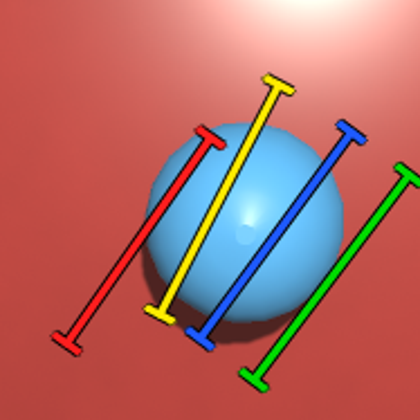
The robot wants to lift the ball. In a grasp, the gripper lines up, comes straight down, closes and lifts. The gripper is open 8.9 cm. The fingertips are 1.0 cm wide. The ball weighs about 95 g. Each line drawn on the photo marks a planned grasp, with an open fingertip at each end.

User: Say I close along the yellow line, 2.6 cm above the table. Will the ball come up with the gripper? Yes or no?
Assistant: Yes
